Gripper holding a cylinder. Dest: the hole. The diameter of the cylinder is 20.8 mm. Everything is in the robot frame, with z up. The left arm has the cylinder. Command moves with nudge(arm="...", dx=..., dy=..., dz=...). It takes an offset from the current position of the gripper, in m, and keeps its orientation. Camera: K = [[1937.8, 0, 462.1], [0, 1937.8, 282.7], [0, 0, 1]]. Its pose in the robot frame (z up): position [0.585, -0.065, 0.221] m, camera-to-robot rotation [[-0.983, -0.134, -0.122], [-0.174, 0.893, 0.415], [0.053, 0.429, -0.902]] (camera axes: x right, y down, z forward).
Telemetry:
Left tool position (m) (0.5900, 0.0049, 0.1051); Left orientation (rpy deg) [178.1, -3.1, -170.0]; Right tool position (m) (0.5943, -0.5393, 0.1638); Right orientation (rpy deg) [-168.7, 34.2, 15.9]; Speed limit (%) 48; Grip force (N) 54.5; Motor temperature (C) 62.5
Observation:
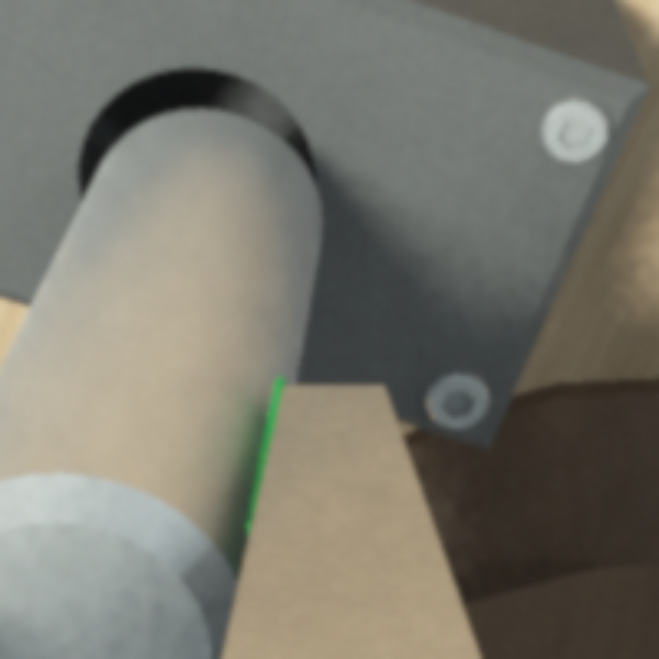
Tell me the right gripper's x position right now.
0.5943

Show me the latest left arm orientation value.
[178.1, -3.1, -170.0]

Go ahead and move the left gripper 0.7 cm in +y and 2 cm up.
nudge(arm="left", dx=0.0000, dy=0.0070, dz=0.0200)

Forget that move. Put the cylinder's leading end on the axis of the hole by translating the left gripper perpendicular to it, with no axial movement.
nudge(arm="left", dx=0.0014, dy=-0.0021, dz=0.0000)
